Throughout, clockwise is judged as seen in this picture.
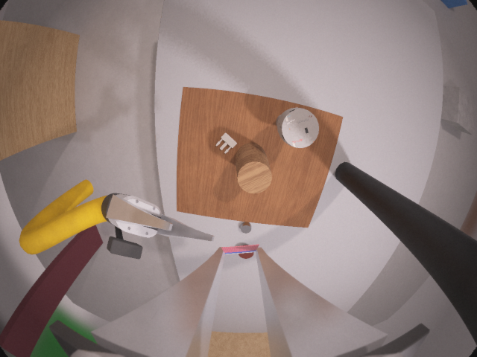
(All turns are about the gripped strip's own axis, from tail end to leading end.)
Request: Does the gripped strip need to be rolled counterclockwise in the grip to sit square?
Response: No
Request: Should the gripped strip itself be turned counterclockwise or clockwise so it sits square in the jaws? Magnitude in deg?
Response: Clockwise, 5°
